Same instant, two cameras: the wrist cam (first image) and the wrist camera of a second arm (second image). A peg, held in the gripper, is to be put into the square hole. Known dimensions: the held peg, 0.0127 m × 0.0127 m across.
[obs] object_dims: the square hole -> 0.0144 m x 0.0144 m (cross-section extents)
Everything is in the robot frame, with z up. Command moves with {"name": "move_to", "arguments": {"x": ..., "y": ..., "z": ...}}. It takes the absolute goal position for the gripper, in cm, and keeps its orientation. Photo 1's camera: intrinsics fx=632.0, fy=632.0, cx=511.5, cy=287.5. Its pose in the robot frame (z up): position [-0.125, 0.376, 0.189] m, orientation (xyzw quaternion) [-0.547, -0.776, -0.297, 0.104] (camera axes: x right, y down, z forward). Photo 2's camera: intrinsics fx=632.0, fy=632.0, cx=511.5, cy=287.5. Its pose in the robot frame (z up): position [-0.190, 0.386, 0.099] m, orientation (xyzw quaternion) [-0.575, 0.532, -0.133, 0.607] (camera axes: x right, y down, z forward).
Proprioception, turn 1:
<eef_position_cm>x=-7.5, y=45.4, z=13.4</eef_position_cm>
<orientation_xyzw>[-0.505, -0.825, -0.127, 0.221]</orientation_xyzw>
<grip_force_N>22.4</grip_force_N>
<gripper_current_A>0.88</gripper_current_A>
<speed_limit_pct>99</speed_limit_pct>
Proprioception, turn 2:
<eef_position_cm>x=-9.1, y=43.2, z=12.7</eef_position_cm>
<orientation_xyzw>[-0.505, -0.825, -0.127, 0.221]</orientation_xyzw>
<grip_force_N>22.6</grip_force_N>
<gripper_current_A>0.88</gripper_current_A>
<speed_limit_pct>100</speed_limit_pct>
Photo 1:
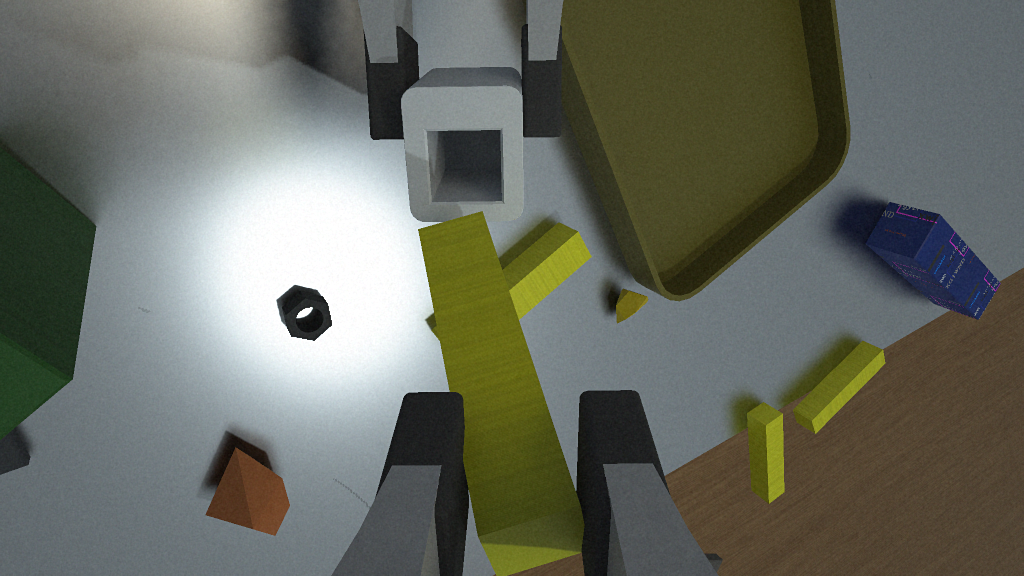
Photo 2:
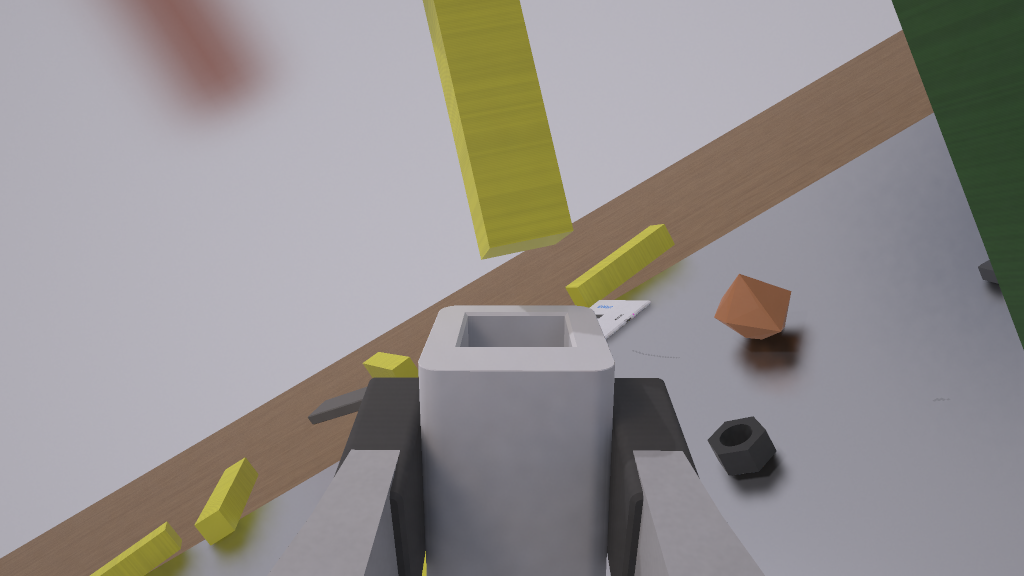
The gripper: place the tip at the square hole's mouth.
{"name": "move_to", "arguments": {"x": -10.5, "y": 43.1, "z": 12.0}}
